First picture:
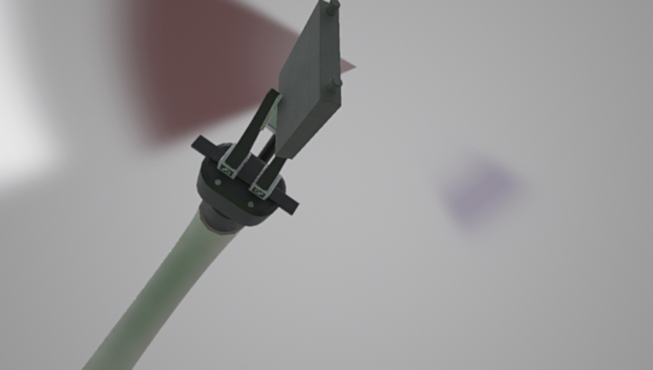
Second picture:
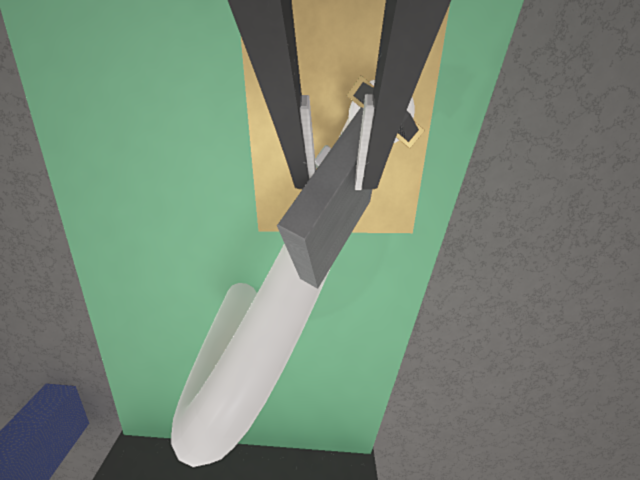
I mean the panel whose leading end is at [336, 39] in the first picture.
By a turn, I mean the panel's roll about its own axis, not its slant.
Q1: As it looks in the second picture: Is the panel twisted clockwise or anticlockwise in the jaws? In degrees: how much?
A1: clockwise, 29°
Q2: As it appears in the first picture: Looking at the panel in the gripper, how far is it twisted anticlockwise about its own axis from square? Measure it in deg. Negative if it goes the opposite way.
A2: 29
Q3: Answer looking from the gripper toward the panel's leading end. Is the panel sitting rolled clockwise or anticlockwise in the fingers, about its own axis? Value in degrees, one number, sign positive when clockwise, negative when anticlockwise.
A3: 29
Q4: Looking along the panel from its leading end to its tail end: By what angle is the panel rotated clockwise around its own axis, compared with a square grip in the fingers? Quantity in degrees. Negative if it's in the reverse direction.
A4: -29
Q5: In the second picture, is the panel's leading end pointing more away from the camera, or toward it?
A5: away
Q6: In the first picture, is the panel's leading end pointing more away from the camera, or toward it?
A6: toward
